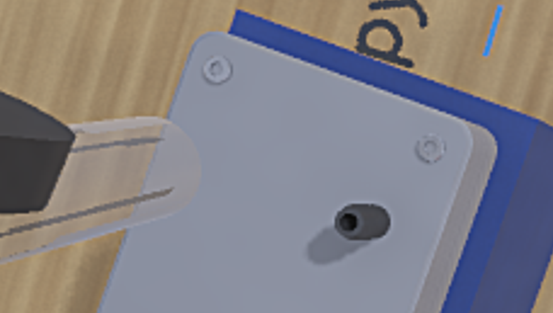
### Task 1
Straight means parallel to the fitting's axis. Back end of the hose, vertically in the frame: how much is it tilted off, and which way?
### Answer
7°, down
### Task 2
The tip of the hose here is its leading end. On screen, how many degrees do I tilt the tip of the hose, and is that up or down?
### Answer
7°, down
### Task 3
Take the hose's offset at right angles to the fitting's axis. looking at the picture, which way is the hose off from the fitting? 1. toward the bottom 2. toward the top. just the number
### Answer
2
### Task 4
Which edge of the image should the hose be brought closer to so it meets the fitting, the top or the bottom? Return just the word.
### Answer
bottom
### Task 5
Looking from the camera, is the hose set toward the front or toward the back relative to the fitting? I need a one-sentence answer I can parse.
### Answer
It is set toward the back.
